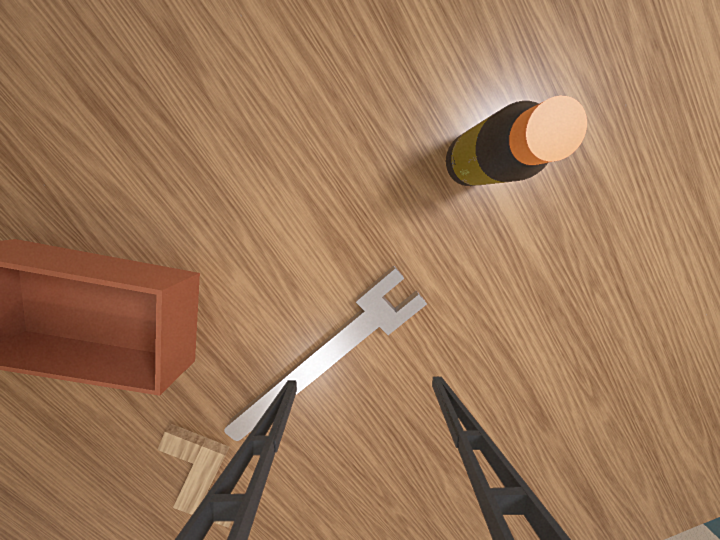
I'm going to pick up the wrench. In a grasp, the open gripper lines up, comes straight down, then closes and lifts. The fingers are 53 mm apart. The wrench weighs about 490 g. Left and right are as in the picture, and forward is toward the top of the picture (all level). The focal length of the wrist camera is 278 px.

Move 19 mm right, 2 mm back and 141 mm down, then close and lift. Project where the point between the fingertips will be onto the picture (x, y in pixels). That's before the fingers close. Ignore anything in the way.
(383, 282)

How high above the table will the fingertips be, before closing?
7 mm

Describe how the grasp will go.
It swings in the fingers, since they grip too far from its center of mass.
